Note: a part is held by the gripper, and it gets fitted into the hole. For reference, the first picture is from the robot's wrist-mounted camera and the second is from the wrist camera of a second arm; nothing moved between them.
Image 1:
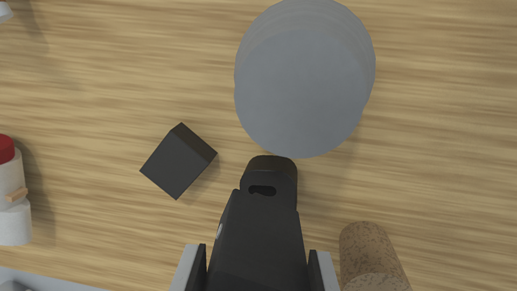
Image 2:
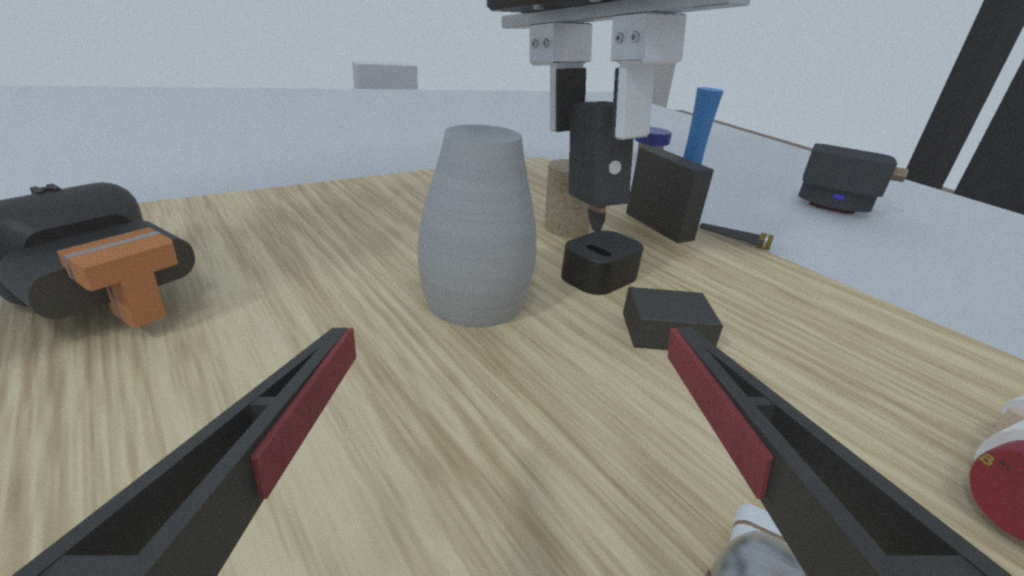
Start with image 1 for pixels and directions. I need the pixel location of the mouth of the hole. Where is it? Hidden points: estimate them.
[262, 190]
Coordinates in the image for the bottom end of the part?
[259, 196]
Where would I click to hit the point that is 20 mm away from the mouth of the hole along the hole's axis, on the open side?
[255, 212]
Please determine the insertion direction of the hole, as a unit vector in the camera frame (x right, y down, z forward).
[0.17, -0.38, 0.91]
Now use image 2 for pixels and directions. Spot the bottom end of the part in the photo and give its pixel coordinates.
[595, 230]
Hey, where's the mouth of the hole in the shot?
[598, 250]
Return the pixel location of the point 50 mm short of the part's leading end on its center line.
[600, 130]
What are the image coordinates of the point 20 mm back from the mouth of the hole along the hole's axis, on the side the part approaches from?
[605, 215]
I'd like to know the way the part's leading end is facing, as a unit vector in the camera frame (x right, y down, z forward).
[0.02, 0.92, 0.40]
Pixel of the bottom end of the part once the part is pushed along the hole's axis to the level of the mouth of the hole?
[592, 251]
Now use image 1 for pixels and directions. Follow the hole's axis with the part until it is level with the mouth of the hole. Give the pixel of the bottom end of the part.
[263, 184]
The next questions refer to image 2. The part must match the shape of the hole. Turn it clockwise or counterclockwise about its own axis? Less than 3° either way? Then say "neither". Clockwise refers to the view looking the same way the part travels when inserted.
Counterclockwise
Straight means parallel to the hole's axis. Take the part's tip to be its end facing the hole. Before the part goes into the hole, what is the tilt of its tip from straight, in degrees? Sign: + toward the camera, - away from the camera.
+4°
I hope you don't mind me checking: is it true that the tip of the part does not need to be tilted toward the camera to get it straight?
Yes
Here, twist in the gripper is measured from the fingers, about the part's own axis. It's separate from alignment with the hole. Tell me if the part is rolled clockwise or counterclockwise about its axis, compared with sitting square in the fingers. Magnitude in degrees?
Clockwise, 20°
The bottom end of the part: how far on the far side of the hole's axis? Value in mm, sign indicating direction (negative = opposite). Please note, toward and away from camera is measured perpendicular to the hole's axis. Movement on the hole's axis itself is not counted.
-3.0
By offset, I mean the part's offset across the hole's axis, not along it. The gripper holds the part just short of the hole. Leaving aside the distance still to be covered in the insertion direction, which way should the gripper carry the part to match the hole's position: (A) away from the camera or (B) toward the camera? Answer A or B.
A
